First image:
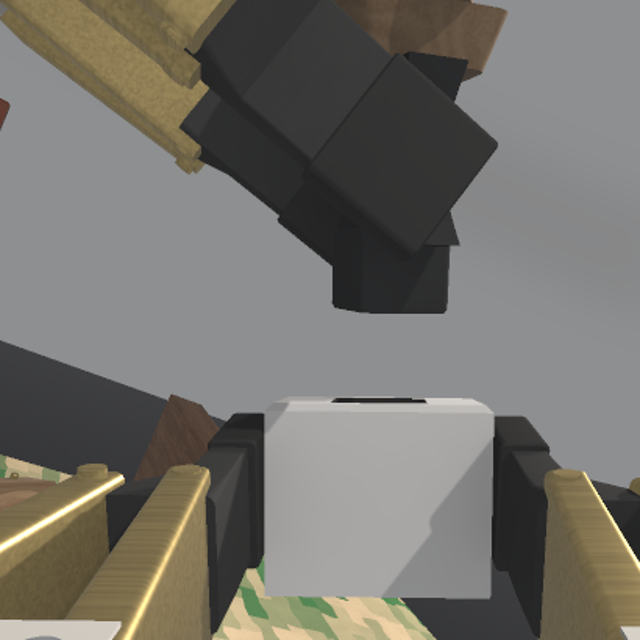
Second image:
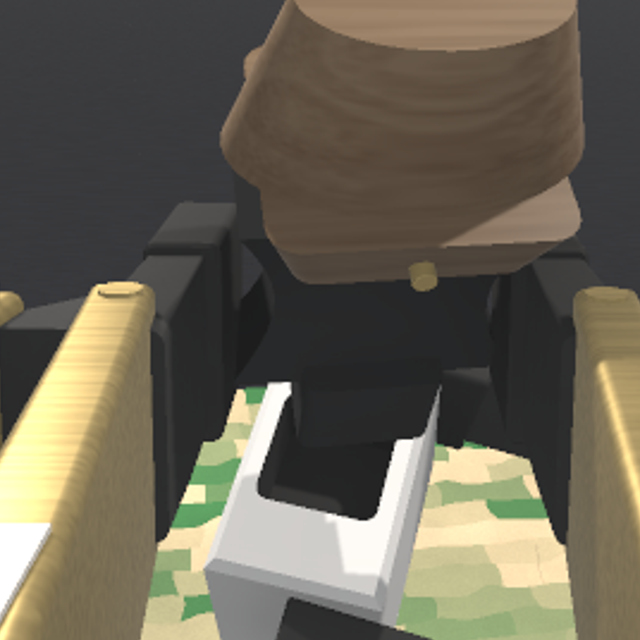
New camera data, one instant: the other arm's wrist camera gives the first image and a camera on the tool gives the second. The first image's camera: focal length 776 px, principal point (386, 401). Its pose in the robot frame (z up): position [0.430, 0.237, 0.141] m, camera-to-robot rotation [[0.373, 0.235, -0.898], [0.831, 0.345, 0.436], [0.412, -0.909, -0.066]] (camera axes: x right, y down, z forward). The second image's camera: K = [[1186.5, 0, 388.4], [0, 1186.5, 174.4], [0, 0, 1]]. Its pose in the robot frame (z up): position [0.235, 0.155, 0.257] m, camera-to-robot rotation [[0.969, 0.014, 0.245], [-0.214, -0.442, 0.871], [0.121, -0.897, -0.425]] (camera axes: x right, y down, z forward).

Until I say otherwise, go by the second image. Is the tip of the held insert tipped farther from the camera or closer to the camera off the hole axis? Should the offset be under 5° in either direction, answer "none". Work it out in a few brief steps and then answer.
Tip at (353, 388)
50 mm back along its center line: (398, 180)
If it were straight, that would be at (351, 175)
The difference has a component of 3.9 px closer to the camera
At about 6.02 px/mm, that's 3.9 / 6.02 = 0.6 mm
Its back end leans asin(0.6 / 50) = 1° that way, so its tip points farther from the camera
Answer: none
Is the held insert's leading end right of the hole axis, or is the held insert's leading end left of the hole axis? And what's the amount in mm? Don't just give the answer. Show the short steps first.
Tip at (353, 388), hole at (329, 454)
Gap along the axis ≈ 19.6 mm
Pushed straight in, it lands at (354, 450)
Its miss has a component of 25.0 px right
Scale that way ≈ 5.96 px/mm
Offset = 25.0 / 5.96 = 4.2 mm
Answer: Right, 4.2 mm
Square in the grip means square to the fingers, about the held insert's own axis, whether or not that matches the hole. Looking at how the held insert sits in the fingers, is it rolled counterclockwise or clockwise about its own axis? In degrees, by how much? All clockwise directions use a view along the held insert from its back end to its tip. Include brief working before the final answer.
Across its tip, its midline runs from (293, 393) to (412, 384)
Square in the fingers, that would run from (293, 384) to (413, 393)
So it's rolled about 10° counterclockwise
Answer: Counterclockwise, 10°
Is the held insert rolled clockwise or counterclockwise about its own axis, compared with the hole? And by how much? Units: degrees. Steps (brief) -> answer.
Across its tip, its midline runs from (293, 393) to (412, 384)
Matched to the hole, that would run from (295, 372) to (412, 405)
So it's rolled about 23° counterclockwise
Answer: Counterclockwise, 23°
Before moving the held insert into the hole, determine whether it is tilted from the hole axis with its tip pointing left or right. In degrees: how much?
Left, 7°
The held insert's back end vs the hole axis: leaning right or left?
Right
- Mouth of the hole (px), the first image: (379, 400)
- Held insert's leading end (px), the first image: (388, 310)
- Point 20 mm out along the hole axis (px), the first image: (380, 309)
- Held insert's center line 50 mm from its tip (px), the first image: (396, 64)
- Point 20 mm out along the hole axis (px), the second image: (326, 391)
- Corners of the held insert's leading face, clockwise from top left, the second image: (286, 341), (402, 333), (423, 437), (300, 448)
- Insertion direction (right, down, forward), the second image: [-0.02, 0.66, 0.75]
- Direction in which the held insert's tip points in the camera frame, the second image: [-0.13, 0.65, 0.74]
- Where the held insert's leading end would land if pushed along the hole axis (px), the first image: (387, 401)
